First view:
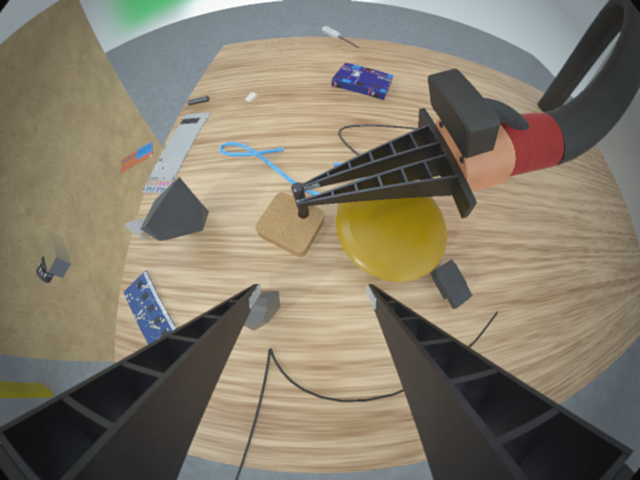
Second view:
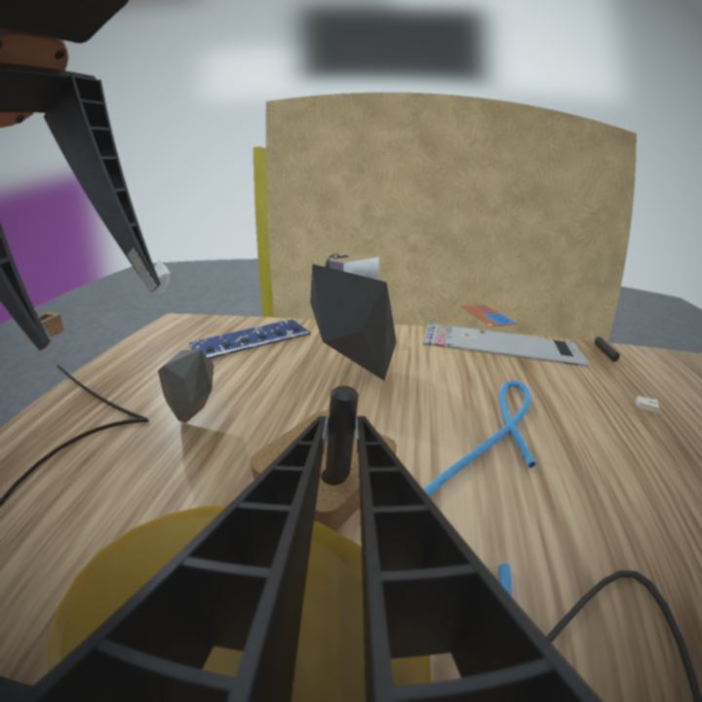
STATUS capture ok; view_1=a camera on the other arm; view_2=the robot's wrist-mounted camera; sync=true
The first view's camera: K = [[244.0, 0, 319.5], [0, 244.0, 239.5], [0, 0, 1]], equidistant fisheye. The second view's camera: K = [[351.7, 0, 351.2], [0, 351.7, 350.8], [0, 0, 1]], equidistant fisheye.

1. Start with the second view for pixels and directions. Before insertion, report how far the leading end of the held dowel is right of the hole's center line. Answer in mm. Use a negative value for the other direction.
1
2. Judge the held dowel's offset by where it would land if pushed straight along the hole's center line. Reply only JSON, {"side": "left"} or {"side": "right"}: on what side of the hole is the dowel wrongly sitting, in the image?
{"side": "right"}
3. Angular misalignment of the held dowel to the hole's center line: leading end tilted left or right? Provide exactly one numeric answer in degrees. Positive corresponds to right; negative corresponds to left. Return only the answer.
-5.2
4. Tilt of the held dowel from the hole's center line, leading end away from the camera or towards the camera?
Towards
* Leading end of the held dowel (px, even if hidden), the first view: (303, 211)
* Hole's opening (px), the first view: (303, 213)
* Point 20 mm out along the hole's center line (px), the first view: (302, 201)
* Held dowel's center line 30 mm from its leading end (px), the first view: (297, 189)
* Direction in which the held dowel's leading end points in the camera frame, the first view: [0.09, 0.43, 0.90]
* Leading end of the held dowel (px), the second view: (337, 473)
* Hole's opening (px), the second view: (334, 475)
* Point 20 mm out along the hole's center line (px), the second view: (332, 433)
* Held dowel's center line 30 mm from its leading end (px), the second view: (343, 401)
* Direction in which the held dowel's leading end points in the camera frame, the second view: [-0.09, 0.93, 0.35]
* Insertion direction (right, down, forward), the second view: [0.00, 0.90, 0.43]
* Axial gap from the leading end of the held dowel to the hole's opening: 2 mm
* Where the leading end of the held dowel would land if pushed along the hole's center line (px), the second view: (337, 476)
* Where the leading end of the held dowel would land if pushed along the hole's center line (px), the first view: (303, 212)
